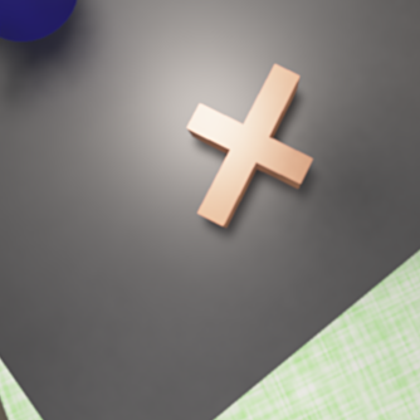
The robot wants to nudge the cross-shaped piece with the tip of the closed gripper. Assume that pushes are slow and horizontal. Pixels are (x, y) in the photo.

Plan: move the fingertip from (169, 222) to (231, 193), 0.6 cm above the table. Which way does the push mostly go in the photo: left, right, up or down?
right

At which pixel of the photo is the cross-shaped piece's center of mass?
(250, 147)

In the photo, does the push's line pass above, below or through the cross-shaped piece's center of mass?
Below it

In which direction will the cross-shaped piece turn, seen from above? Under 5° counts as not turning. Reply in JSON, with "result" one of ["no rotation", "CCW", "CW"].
{"result": "CCW"}
